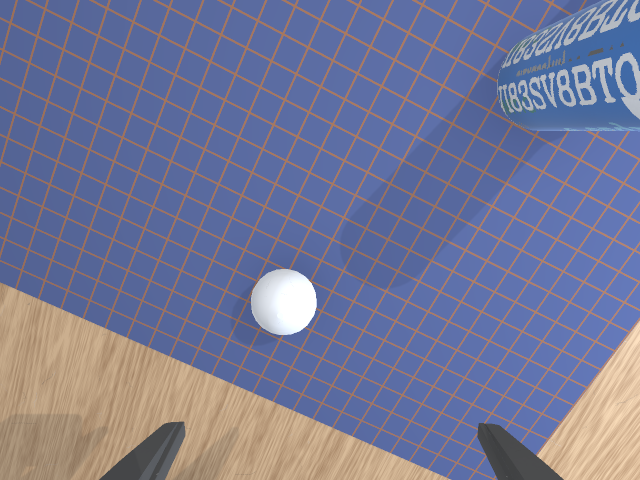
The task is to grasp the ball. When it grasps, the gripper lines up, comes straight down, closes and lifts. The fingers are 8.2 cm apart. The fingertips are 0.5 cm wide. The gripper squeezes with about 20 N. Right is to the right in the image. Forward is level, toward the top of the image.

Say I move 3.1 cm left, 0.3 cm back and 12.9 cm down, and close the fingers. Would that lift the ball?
No.

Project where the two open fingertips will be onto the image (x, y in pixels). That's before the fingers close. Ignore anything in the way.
(207, 279) and (347, 278)

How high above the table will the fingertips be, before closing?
2.5 cm

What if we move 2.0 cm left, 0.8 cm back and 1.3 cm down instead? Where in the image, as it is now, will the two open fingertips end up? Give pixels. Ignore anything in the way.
(138, 420) and (396, 421)

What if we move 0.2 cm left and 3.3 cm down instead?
(209, 365) and (439, 365)

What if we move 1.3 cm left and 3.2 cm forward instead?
(125, 323) and (437, 323)

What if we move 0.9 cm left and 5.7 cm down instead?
(209, 333) and (408, 333)
